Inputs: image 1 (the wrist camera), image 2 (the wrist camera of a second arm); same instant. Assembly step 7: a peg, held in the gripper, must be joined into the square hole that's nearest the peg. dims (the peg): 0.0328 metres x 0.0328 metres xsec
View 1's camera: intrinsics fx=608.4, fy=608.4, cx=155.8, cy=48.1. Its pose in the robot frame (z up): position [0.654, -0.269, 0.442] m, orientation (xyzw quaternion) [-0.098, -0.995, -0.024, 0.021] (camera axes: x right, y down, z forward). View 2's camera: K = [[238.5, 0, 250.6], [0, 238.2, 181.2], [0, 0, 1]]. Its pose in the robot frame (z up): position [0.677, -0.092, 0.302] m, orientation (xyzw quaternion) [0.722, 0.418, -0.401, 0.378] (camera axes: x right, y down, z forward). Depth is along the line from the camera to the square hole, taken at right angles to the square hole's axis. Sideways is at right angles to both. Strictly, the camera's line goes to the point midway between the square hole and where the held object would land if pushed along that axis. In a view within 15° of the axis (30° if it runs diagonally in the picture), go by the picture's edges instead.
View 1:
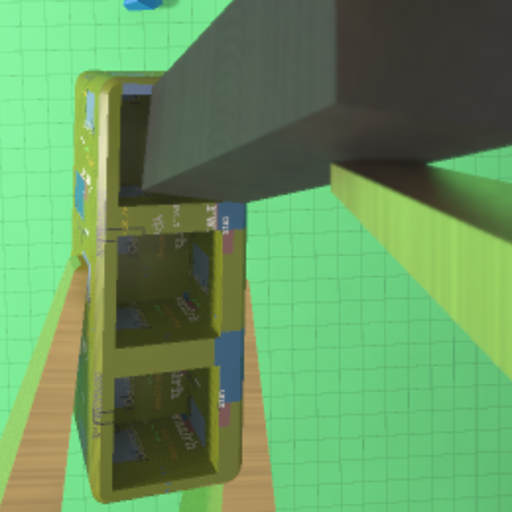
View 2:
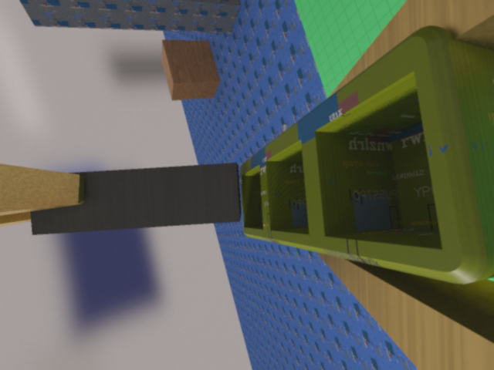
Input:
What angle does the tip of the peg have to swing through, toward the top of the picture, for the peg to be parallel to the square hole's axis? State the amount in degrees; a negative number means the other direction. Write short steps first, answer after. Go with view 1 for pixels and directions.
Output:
Tip at (197, 144)
50 mm back along its center line: (260, 109)
If it were straight, that would be at (266, 176)
The difference has a component of 58.1 px toward the top of the picture
At about 4.19 px/mm, that's 58.1 / 4.19 = 13.9 mm
Its rear end leans asin(13.9 / 50) = 16° that way, so its tip points toward the bottom of the picture
Answer: 16
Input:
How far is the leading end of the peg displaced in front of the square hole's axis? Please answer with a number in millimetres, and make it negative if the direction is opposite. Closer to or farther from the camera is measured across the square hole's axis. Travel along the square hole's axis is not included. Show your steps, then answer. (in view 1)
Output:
View 1: tip at (197, 144), square hole at (173, 149)
View 2: tip at (239, 190), square hole at (251, 199)
Let g be the gap along the axis, d the offset away from view 1's camera, and s the offset downward in view 1
s ≈ -4.8 mm
In view 1 it looks 5.8 mm out along the axis: 0.33 g + 0.94 d + 0.03 s = 5.8
In view 2 it looks 7.2 mm out along the axis: 0.95 g - 0.12 d - 0.3 s = 7.2
Solving: g = 6.6 mm, d = 4.0 mm
Answer: -4.0
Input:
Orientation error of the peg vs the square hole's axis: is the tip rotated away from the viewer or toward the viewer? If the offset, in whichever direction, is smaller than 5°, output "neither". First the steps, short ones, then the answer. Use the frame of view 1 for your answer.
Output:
Tip at (197, 144)
50 mm back along its center line: (260, 109)
If it were straight, that would be at (266, 176)
The difference has a component of 28.9 px toward the viewer
At about 3.85 px/mm, that's 28.9 / 3.85 = 7.5 mm
Its rear end leans asin(7.5 / 50) = 9° that way, so its tip points away from the viewer
Answer: away
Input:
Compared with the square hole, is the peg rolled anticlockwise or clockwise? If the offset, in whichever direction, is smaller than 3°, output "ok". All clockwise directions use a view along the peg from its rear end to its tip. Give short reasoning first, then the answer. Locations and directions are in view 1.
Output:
Across its tip, its midline runs from (193, 197) to (200, 94)
Matched to the square hole, that would run from (201, 197) to (193, 94)
So it's rolled about 9° clockwise
Answer: clockwise
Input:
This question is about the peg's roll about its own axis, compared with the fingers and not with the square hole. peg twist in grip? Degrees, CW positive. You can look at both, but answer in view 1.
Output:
+10°
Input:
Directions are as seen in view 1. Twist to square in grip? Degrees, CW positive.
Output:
-10°
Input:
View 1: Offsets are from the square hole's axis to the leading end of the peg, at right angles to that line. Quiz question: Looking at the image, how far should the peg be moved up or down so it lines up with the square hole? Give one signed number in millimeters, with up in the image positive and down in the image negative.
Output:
-4.8 mm
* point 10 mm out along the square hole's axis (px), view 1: (182, 154)
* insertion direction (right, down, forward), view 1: [-0.26, 0.00, 0.97]
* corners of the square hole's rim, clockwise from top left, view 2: (241, 175), (259, 164), (263, 229), (244, 227)
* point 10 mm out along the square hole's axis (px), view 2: (235, 199)
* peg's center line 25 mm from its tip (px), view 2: (198, 193)
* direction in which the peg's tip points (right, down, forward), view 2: [1.00, -0.06, 0.01]
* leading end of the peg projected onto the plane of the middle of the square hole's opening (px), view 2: (249, 190)
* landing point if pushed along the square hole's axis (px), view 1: (190, 141)
